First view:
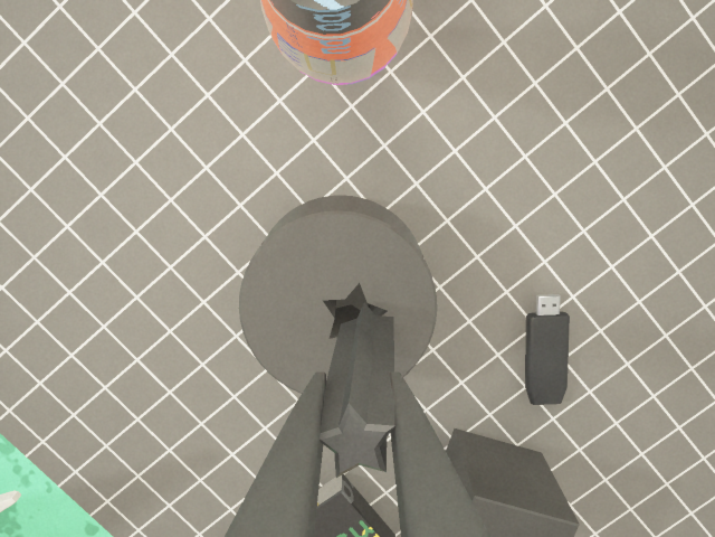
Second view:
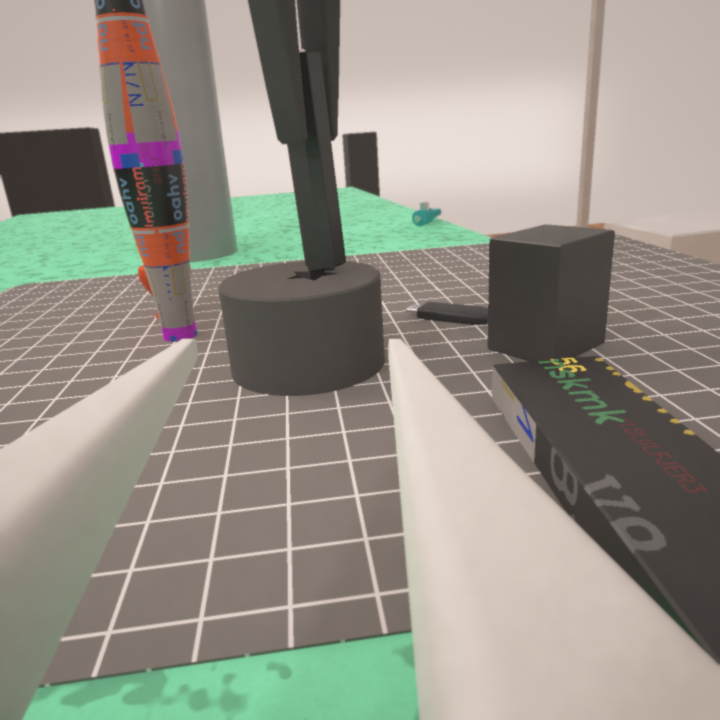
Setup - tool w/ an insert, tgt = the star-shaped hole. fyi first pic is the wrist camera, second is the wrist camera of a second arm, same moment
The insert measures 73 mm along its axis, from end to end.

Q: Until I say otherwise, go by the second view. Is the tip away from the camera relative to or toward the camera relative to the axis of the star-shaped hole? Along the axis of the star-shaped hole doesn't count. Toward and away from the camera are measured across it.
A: away

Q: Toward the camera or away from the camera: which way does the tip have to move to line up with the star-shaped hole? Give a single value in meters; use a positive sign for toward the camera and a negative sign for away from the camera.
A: 0.0015

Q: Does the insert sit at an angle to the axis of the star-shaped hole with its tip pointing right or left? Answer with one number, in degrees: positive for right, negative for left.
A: 3.0

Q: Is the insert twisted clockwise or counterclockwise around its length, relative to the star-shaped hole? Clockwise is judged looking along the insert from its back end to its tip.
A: counterclockwise

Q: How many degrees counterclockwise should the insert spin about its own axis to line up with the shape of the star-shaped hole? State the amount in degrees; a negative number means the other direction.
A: -18.6

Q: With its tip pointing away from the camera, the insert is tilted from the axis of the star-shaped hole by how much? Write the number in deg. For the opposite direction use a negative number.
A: 1.4
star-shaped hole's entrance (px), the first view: [353, 315]
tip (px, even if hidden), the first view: [368, 327]
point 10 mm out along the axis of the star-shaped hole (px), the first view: [353, 326]
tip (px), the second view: [324, 267]
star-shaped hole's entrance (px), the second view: [311, 274]
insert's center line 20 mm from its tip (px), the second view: [317, 213]
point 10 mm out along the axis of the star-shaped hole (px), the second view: [308, 247]
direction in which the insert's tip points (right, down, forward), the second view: [0.11, 0.92, 0.39]
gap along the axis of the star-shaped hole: 0.0018 m
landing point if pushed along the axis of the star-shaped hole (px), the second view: [325, 272]
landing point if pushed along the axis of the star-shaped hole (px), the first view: [368, 325]
